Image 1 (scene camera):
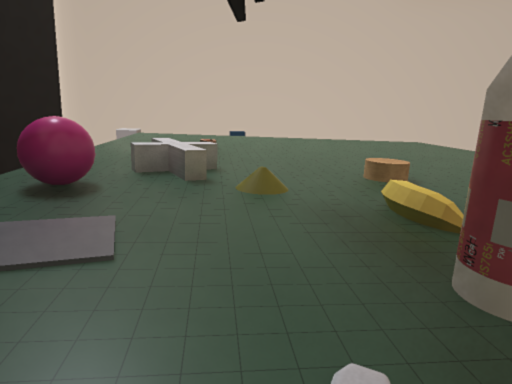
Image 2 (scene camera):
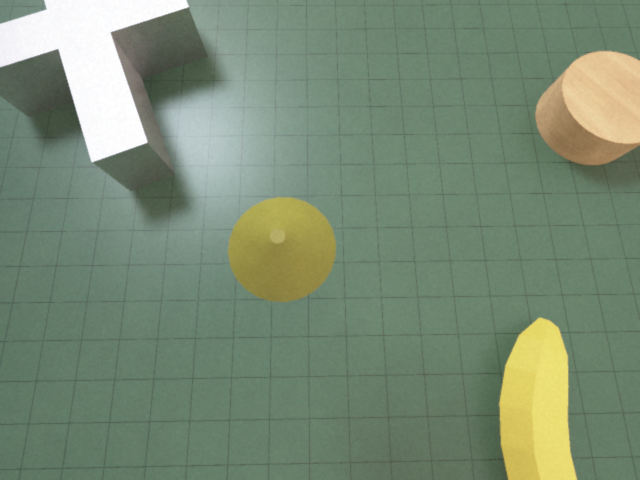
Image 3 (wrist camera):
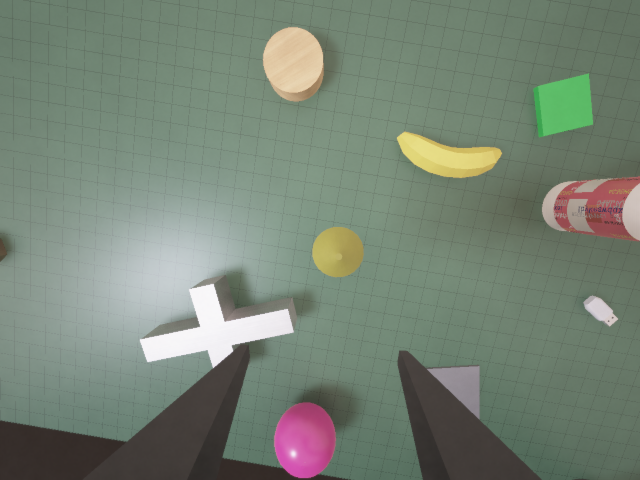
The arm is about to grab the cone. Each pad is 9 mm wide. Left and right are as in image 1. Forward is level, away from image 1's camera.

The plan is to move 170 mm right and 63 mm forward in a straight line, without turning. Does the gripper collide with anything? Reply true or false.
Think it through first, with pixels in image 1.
Path of the gripper's tip: (250, 12) to (397, 34)
Height above the table: 173 mm to 173 mm
Nothing is in the way.
Answer: false
